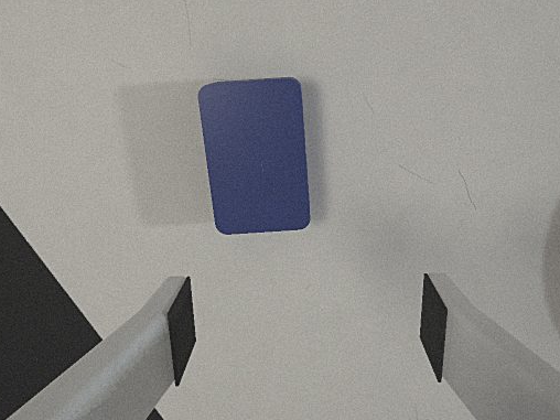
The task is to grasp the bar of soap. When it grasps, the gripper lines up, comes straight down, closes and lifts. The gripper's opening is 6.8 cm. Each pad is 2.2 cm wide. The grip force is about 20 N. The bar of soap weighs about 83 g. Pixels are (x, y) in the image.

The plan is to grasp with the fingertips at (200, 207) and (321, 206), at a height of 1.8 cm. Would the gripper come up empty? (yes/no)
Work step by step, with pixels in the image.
Way in: clear.
The fingers overlap it by 0.6 cm from their tips.
Width at the pads: 5.3 cm
Once gripped, the pads press on it head-on.
Weight: about 83 g
Center of mass: (258, 156), 2.8 cm horizontally from the middle of where it's gripped
The pads can hold that.
Answer: no
